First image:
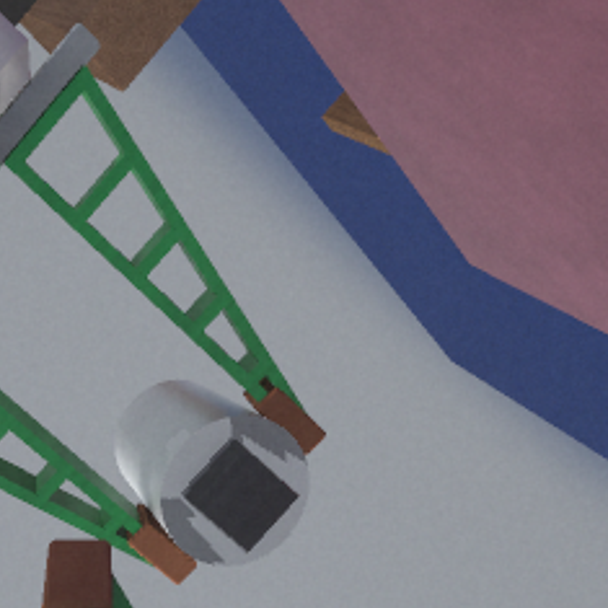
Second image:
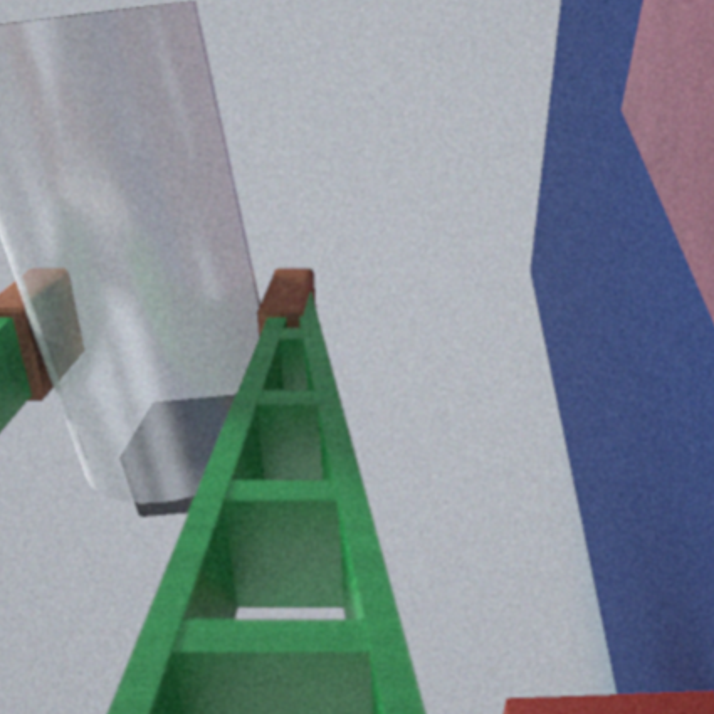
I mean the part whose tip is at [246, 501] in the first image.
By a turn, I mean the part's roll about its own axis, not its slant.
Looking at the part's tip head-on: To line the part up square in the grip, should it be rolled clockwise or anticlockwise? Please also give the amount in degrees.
0°
